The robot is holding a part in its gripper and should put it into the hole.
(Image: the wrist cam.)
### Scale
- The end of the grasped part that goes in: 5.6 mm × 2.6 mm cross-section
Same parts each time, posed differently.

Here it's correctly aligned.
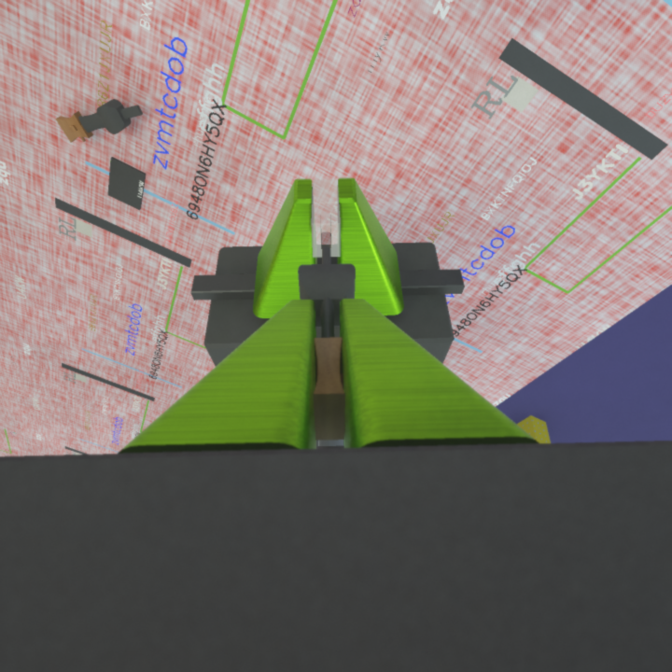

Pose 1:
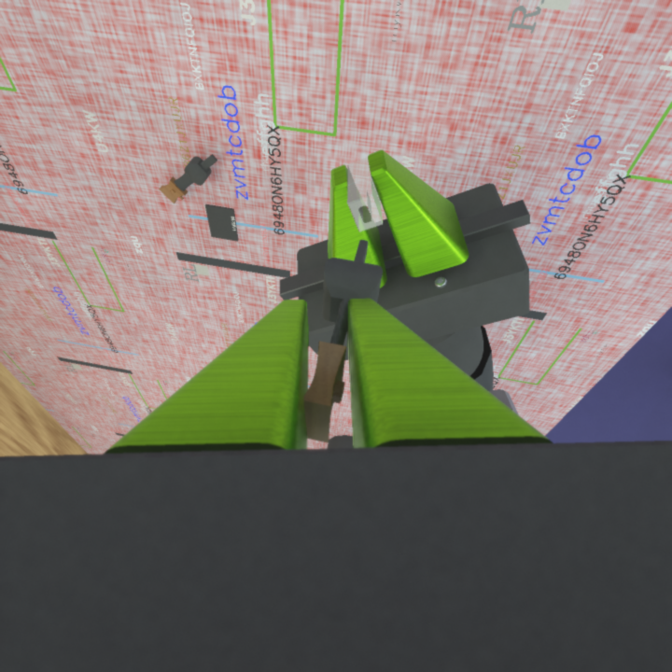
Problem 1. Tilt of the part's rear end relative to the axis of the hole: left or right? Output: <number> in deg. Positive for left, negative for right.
11
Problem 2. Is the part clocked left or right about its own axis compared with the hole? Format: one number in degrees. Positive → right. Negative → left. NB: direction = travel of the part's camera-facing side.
26
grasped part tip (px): (363, 247)
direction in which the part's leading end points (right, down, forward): [0.21, -0.74, 0.64]
